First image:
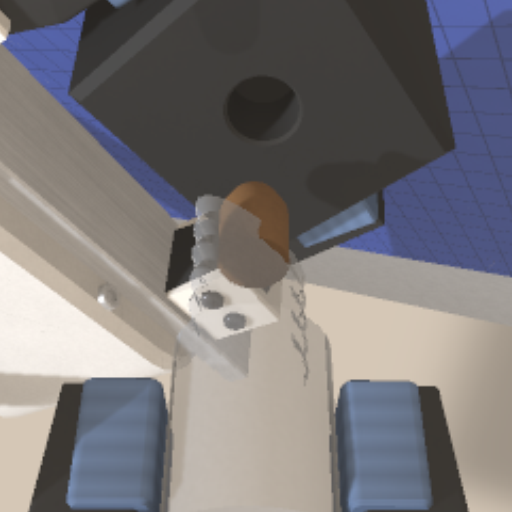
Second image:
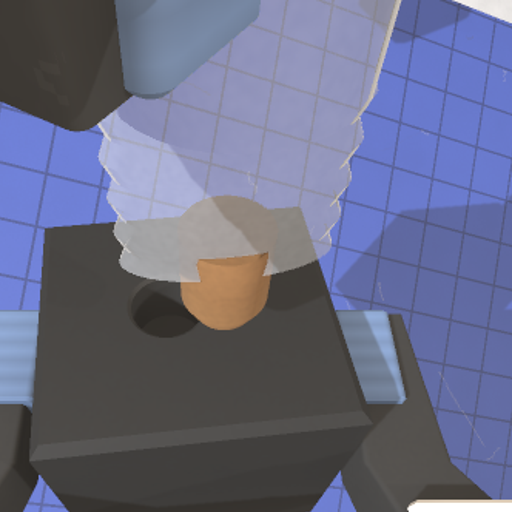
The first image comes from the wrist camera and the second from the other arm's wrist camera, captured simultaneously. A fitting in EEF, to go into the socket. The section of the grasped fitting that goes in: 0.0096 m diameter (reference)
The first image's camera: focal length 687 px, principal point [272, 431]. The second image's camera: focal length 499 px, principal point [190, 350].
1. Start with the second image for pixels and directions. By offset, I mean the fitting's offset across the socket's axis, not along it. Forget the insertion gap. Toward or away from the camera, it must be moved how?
Away from the camera
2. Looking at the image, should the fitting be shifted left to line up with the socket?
Yes
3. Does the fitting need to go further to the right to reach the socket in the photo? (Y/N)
N
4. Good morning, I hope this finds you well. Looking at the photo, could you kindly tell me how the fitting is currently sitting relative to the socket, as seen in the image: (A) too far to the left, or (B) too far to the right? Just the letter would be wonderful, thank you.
B
